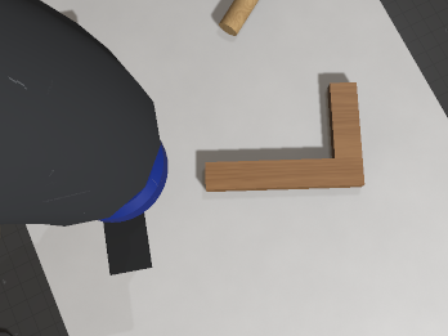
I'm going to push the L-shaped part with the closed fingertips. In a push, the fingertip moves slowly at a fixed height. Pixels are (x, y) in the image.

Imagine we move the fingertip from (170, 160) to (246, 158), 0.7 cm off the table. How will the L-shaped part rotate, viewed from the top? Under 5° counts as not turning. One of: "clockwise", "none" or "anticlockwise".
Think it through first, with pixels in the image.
In the image, it goes mostly right.
The center of mass is at (304, 156).
The push's line passes through the center of mass.
Pushing right, through the center of mass, slides it with almost no turn.
Answer: none
